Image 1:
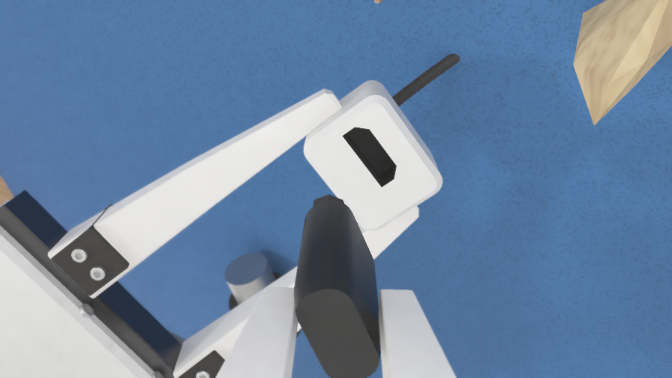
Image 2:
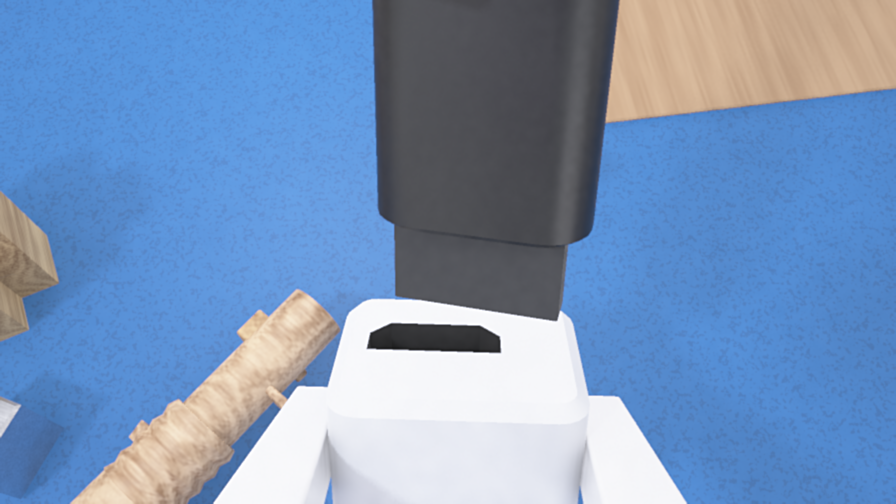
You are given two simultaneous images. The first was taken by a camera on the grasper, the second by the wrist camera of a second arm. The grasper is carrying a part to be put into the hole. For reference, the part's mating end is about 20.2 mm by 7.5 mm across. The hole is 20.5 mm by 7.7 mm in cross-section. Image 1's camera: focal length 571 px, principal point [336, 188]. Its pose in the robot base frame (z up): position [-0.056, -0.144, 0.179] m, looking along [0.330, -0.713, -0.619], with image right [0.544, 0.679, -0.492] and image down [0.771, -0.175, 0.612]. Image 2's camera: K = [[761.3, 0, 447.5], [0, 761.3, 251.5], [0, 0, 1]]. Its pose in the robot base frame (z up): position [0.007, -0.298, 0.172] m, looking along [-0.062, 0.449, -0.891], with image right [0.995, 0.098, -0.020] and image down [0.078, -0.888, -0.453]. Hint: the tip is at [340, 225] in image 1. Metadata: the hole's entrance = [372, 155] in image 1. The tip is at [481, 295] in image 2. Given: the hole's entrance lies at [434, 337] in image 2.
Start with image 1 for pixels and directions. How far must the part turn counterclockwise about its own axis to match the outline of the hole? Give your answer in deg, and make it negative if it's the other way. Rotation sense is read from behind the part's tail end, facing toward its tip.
+13.6
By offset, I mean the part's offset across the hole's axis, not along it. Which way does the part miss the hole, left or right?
left
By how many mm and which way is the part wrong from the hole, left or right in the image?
10.4 mm left
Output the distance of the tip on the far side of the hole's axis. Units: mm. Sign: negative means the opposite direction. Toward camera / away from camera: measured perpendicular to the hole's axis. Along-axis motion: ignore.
+14.4
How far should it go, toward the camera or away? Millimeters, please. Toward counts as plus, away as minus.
+14.4 mm
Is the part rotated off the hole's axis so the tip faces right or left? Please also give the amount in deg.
0.0°
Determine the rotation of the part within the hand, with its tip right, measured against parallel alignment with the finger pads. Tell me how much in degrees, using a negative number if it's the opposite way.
0.0
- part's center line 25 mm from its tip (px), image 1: [339, 270]
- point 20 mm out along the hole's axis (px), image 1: [375, 179]
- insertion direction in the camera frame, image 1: [0.02, -0.38, 0.93]
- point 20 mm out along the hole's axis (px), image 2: [436, 220]
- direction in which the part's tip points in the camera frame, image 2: [-0.02, 0.89, 0.46]
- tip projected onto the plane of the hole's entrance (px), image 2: [476, 406]
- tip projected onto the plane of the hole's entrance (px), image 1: [340, 200]
